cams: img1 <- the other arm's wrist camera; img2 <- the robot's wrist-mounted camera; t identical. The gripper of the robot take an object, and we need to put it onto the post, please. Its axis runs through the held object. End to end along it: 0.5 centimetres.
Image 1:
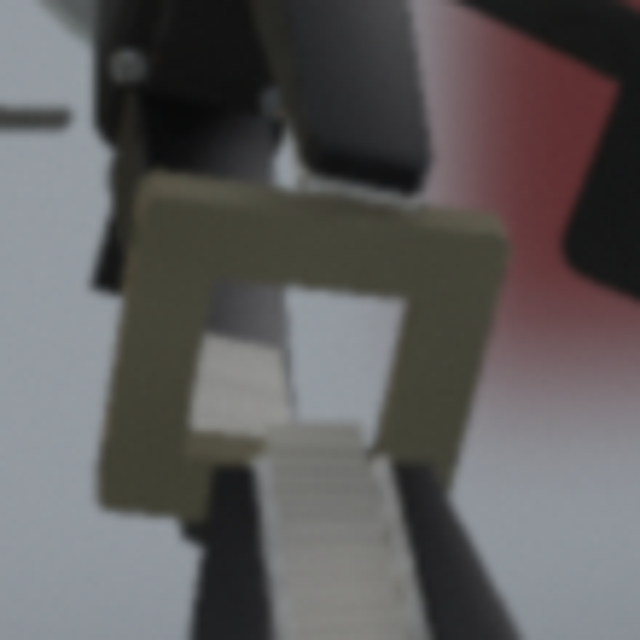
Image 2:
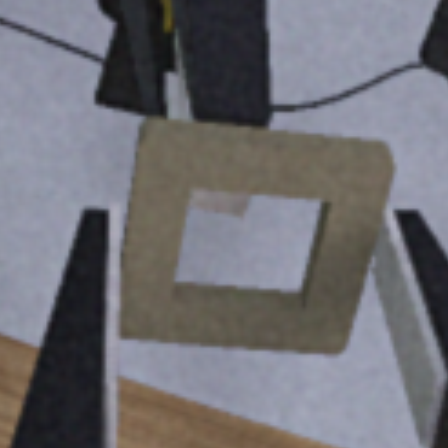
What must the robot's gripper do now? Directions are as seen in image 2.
Twist the object 8° clockwise, as seen from its tail end. Then push it straight on.
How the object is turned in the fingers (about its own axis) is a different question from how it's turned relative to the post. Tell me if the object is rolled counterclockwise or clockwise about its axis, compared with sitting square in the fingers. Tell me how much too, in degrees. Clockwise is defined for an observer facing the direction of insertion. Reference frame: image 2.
Clockwise, 6°
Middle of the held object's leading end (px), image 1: (298, 380)
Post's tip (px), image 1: (311, 463)
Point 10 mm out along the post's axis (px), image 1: (300, 402)
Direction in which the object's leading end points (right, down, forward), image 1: [0.04, 0.41, -0.91]
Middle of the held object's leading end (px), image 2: (246, 232)
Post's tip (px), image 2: (224, 188)
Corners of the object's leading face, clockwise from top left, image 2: (140, 114), (391, 139), (339, 335), (111, 316)
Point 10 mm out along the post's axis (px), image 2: (229, 229)
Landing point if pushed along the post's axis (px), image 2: (241, 194)
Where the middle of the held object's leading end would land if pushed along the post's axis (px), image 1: (308, 438)
